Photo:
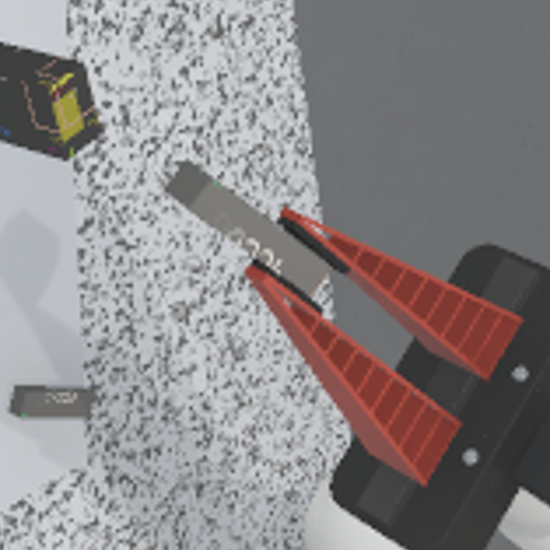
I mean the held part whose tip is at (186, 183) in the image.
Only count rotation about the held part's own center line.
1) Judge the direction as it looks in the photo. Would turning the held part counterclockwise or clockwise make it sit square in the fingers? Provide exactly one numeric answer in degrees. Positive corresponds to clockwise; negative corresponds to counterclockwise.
-11
